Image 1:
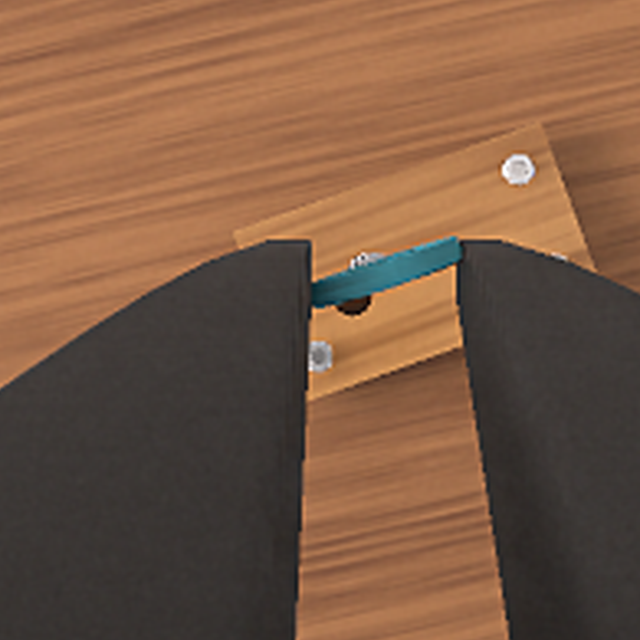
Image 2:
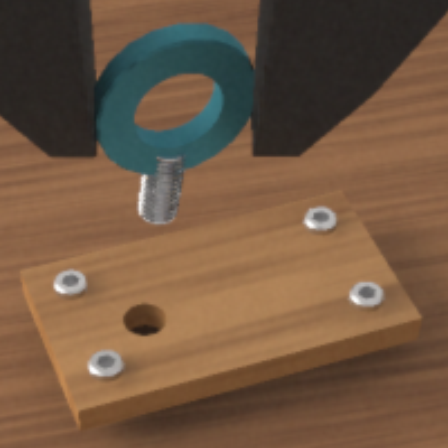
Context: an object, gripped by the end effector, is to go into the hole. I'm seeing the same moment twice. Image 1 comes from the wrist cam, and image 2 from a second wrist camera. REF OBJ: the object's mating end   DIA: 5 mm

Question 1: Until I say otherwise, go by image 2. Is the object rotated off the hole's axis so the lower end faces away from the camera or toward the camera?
away
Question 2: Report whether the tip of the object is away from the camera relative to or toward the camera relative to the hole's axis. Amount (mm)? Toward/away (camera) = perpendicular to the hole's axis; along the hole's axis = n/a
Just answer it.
2.5 mm away
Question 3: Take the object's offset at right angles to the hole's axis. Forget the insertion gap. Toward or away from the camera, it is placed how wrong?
Too far away from the camera
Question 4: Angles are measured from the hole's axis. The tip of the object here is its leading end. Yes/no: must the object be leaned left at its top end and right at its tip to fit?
yes
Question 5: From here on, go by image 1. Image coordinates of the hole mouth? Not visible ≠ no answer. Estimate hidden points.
x=352, y=295
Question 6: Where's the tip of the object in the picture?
x=366, y=272
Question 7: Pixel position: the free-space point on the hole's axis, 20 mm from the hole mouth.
x=352, y=291
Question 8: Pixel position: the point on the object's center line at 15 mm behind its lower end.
x=382, y=272
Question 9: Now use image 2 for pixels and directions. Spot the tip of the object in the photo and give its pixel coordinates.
x=157, y=211
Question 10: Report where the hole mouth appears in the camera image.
x=144, y=319
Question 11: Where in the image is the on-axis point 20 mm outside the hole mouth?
x=142, y=202
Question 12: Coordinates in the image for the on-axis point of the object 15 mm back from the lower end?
x=172, y=115
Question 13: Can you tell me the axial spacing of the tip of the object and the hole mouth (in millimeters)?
16.3
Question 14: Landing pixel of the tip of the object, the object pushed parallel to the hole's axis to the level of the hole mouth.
x=158, y=305
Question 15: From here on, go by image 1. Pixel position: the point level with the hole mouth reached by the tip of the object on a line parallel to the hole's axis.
x=364, y=278
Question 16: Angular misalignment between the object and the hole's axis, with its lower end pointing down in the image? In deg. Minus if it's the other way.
-2
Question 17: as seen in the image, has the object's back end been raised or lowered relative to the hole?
it's been lowered.
